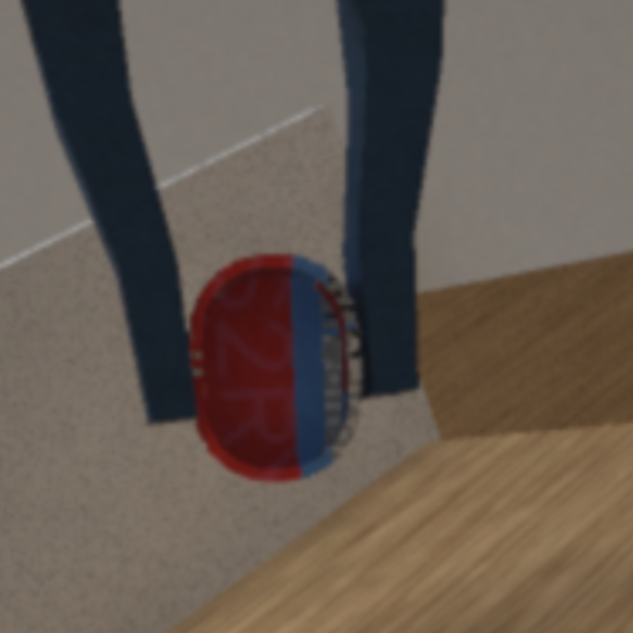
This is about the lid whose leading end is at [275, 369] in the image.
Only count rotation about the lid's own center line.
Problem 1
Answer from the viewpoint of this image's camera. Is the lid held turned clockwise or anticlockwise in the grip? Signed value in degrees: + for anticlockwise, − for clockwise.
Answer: -4
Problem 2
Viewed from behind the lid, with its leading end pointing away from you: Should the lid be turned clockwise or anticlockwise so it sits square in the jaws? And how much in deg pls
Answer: Clockwise, 4°
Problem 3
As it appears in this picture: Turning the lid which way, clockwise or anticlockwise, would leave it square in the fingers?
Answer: Anticlockwise
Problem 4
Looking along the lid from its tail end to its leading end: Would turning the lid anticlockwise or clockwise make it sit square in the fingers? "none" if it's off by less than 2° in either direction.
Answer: Clockwise
